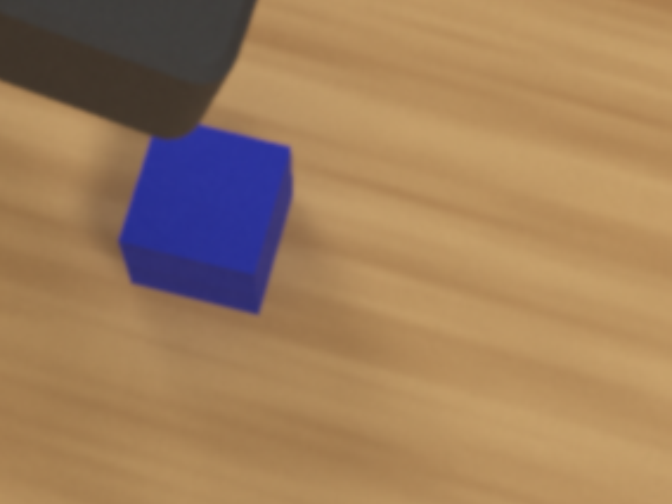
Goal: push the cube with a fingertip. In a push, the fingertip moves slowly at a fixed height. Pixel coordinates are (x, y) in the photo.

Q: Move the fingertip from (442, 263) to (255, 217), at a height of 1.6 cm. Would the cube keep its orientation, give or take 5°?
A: Yes
